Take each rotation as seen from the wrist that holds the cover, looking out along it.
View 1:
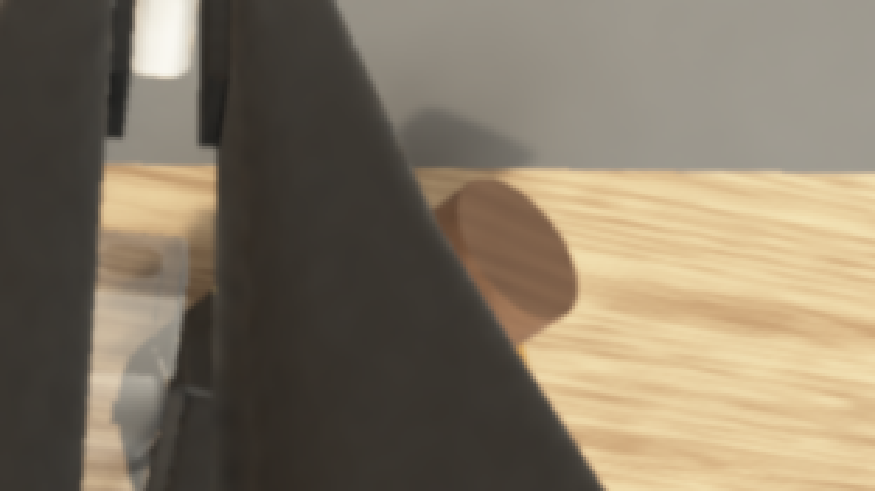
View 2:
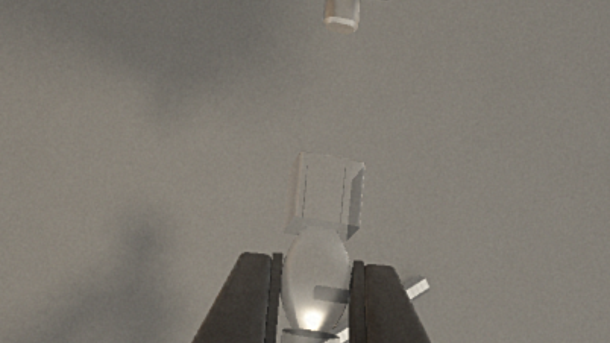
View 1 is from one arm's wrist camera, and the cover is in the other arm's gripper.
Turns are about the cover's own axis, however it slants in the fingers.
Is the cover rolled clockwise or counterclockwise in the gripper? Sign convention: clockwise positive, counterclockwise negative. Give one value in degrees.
10.4

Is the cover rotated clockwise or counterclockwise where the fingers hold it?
clockwise
